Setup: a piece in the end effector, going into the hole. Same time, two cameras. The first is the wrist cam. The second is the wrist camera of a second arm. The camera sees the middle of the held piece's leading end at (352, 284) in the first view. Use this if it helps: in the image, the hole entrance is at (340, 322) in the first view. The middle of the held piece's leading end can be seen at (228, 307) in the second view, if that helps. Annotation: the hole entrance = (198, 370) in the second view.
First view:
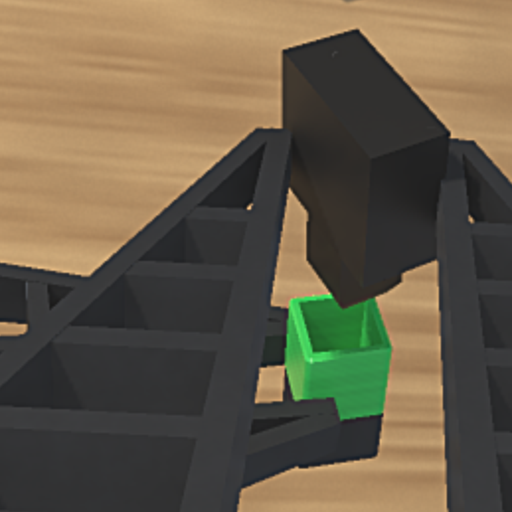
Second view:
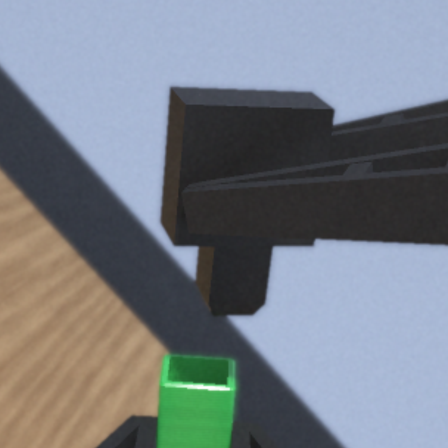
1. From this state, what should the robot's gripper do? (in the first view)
Tilt the piece's rear end 2.0° right and 2.4° farther from the camera, pivoting on its tip. Twist it 15.3° clockwise, as seen from its rear end. Move the piece 1 mm left and 4 mm farther from the camera. Then slide it straight in.

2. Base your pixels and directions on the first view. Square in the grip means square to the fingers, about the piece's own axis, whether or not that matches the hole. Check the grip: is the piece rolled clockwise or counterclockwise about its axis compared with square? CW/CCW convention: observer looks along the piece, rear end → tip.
counterclockwise
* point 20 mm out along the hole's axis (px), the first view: (351, 215)
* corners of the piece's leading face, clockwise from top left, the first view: (319, 276), (362, 260), (387, 292), (342, 309)
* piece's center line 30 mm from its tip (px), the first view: (362, 108)
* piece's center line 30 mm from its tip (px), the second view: (249, 117)
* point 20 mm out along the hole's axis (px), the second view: (206, 253)
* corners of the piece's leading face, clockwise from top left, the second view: (203, 299), (242, 298), (253, 315), (213, 316)
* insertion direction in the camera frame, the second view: [-0.06, 0.88, 0.47]
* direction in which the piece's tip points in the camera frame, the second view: [-0.09, 0.86, 0.51]
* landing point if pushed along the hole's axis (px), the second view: (222, 372)
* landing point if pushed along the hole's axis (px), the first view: (346, 344)

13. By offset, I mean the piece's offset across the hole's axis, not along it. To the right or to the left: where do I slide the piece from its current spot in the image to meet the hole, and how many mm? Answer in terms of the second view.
To the left, 4 mm

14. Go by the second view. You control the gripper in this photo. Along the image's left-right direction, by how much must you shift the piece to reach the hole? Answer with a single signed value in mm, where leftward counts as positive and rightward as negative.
+4 mm
